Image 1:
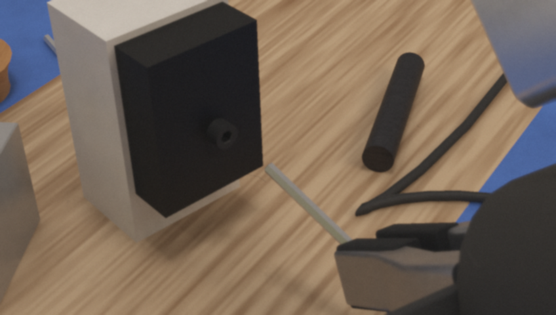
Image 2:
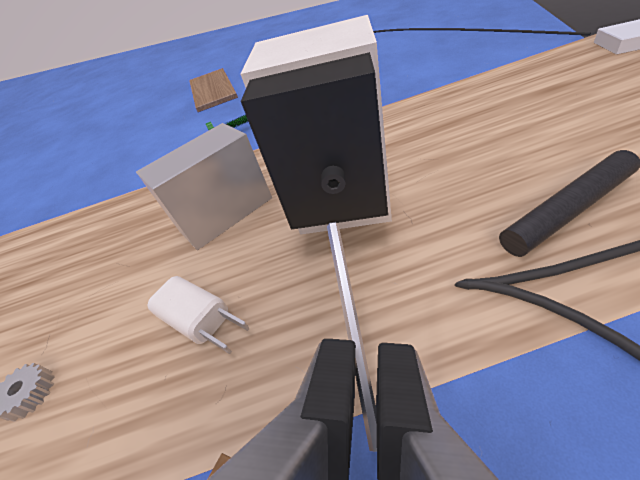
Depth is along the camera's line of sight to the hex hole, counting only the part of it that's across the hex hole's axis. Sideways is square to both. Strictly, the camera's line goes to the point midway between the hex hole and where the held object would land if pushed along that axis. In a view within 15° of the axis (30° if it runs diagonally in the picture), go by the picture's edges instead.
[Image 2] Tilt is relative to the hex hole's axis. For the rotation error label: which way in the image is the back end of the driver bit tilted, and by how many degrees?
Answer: Right, 9°

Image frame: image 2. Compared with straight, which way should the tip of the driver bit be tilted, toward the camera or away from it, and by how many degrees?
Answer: Away from the camera, 20°
